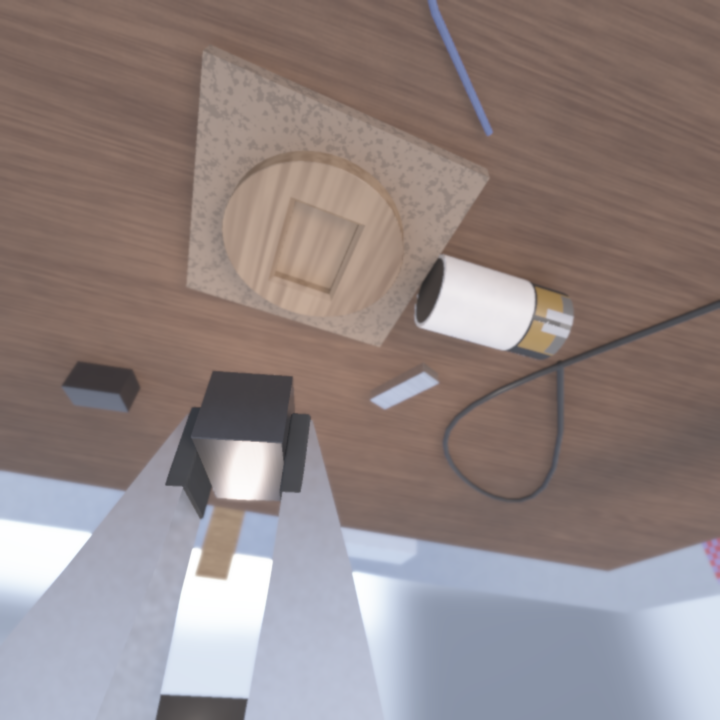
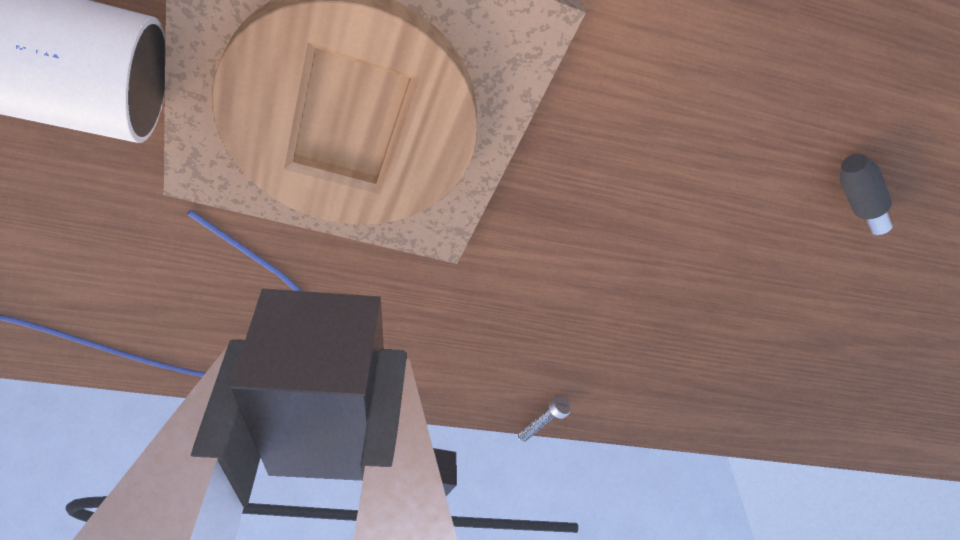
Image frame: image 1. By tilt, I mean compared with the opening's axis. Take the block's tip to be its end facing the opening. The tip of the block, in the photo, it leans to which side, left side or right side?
left
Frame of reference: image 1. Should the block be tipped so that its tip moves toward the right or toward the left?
Its tip should move toward the right.
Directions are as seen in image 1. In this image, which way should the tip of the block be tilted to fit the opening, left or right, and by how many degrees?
Right, 2 degrees
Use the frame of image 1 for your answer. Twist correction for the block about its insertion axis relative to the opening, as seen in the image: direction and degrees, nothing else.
clockwise 16°
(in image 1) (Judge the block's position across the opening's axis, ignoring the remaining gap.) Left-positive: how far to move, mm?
-5.0 mm
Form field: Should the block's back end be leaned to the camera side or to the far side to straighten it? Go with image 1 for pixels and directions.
The back end should be leaned 2° to the far side.
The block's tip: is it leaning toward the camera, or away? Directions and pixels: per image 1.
away
